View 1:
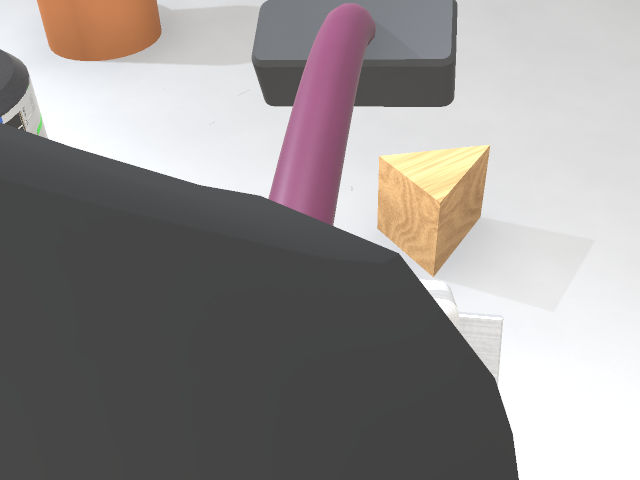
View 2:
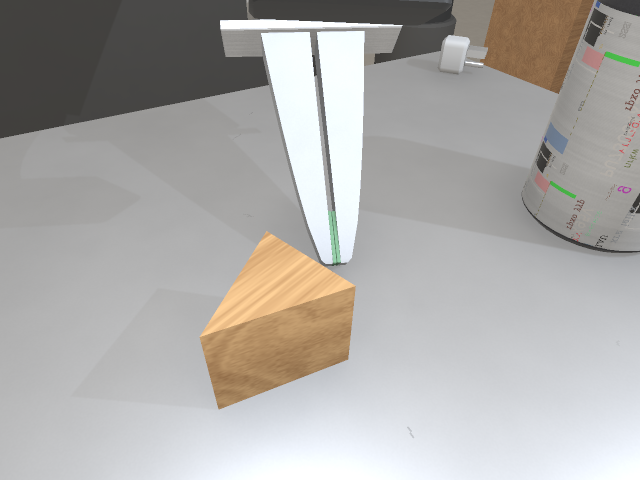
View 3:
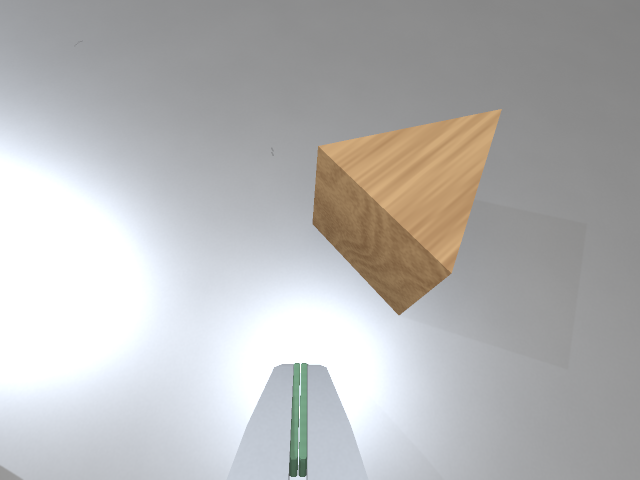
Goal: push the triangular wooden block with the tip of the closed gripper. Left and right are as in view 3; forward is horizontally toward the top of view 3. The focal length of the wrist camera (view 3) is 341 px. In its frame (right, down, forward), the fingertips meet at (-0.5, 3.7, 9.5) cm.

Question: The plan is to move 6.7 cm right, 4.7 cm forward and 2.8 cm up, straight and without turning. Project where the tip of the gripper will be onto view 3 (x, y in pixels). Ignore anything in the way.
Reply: (553, 181)

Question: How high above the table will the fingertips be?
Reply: 3.3 cm

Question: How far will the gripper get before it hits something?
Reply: About 3.1 cm

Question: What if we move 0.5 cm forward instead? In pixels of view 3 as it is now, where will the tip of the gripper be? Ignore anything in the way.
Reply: (300, 352)

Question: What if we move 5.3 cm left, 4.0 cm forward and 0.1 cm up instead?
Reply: (136, 237)
